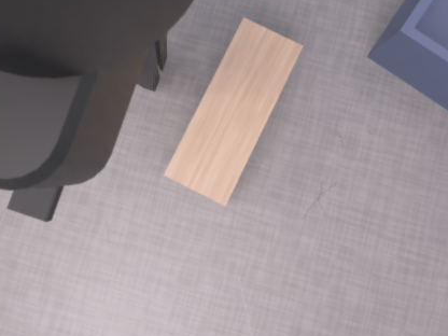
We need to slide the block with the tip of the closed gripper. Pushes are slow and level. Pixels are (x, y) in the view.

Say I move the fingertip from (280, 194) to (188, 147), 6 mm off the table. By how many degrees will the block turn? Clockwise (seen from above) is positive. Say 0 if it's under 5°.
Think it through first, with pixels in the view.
In the view, it goes mostly left.
The center of mass is at (233, 113).
The push's line passes below the center of mass.
Pushing left, below the center of mass, turns it clockwise.
Answer: 39
